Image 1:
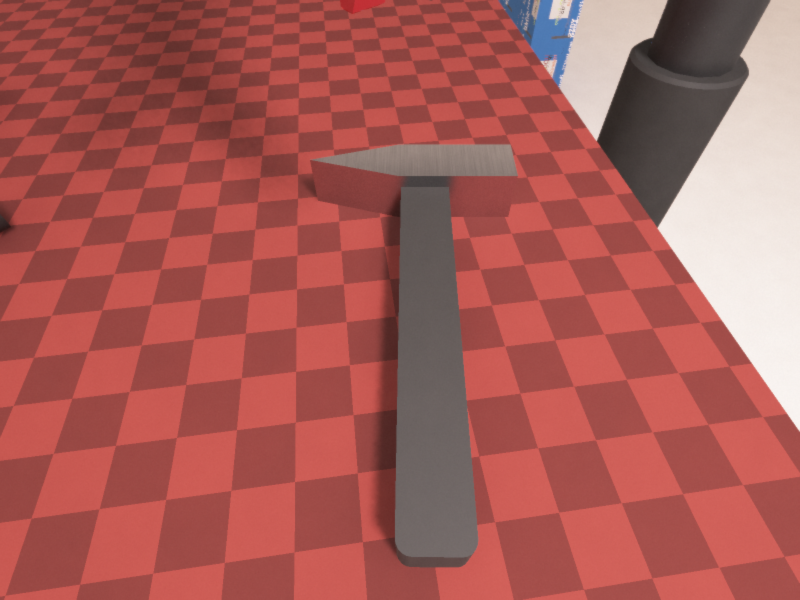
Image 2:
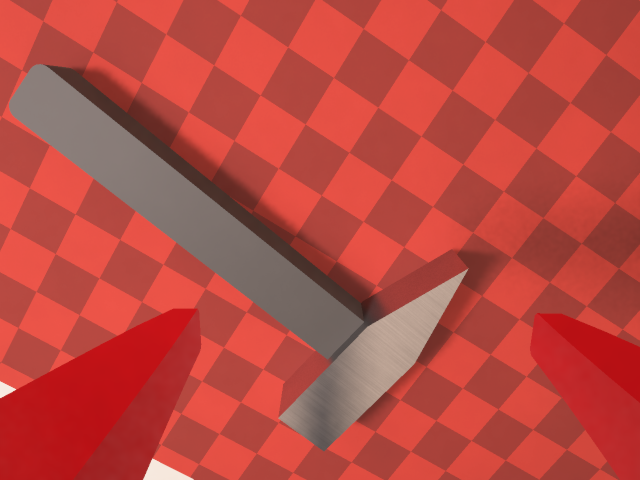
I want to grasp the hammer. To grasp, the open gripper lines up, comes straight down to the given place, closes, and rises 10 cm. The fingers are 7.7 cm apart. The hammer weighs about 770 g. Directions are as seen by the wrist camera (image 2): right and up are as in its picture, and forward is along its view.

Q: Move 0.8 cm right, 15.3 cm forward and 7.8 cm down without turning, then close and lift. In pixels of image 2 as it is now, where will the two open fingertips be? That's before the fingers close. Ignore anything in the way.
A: (283, 420) and (425, 422)

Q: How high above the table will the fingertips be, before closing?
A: 1.7 cm

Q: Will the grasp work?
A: No

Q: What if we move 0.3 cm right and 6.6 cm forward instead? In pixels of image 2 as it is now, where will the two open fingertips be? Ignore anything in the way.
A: (252, 295) and (461, 298)
